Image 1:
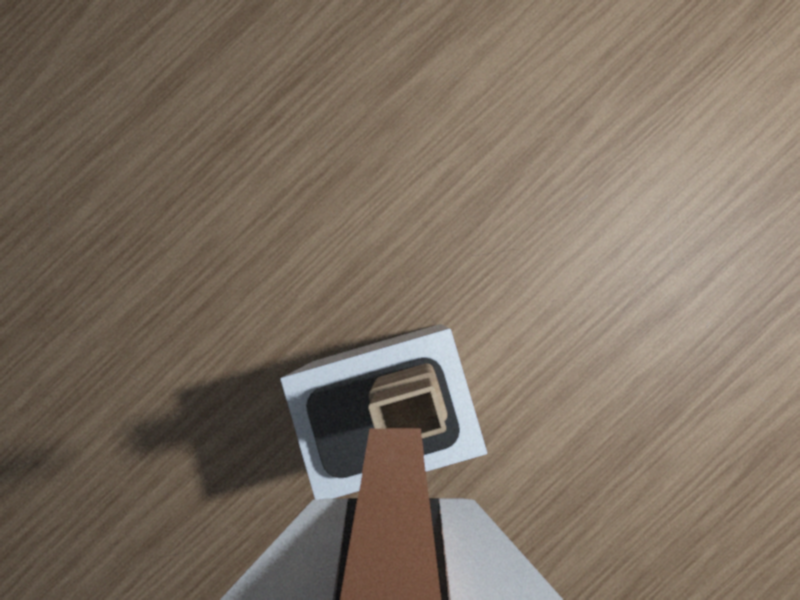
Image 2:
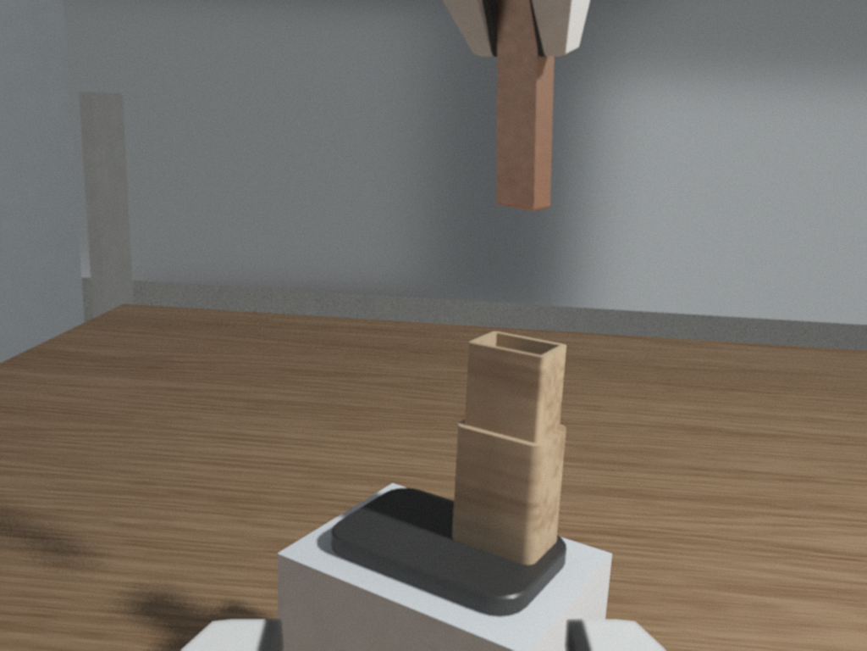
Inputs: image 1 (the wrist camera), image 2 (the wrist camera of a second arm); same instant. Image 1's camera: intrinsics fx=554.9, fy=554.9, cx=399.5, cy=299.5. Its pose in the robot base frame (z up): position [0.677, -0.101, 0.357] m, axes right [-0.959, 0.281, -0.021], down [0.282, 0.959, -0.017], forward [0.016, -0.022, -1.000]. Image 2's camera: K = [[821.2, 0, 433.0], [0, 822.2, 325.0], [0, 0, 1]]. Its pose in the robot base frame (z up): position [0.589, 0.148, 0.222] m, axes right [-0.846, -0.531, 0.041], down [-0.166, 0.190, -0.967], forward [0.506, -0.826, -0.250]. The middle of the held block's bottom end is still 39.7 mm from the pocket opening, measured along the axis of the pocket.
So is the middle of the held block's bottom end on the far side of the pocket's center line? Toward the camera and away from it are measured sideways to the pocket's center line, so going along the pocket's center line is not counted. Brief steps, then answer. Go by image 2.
Leading end at [522, 206], pocket at [517, 343]
Gap along the axis ≈ 39.7 mm
Pushed straight in, it lands at [513, 340]
Its miss has a component of 3.0 px to the far side
Scale that way ≈ 0.89 px/mm
Offset = 3.0 / 0.89 = 3.4 mm
Answer: yes
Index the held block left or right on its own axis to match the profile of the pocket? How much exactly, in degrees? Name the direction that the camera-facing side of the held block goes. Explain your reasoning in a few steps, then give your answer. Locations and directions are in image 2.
Across its leading end, its midline runs from [506, 203] to [540, 209]
Matched to the pocket, that would run from [502, 204] to [543, 208]
So it's rolled about 16° left
Answer: right, 16°
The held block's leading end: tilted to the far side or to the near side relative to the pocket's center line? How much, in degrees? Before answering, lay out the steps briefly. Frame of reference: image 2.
If it were straight, the held block would be seen about 84° from end-on
It's seen about 79° from end-on
Its back end leans 84 - 79 = 5° to the near side, so its leading end points to the far side
Answer: far side, 5°
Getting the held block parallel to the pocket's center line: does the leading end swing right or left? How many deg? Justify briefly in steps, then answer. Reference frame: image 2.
Leading end at [522, 206]
50 mm back along its center line: [526, 20]
If it were straight, that would be at [535, 21]
The difference has a component of 9.4 px left
At about 3.74 px/mm, that's 9.4 / 3.74 = 2.5 mm
Its back end leans asin(2.5 / 50) = 3° that way, so its leading end points right
Answer: left, 3°
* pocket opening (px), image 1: [407, 417]
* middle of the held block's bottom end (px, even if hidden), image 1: [395, 439]
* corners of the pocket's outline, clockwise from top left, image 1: [373, 407], [430, 391], [441, 428], [384, 444]
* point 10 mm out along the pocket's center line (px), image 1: [407, 423]
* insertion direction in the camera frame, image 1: [0.02, 0.02, 1.00]
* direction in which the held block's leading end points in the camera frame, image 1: [0.00, -0.08, 1.00]
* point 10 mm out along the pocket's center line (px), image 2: [520, 310]
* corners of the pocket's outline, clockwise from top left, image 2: [474, 341], [496, 332], [560, 345], [541, 355]
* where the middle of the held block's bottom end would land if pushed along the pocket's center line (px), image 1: [398, 413]
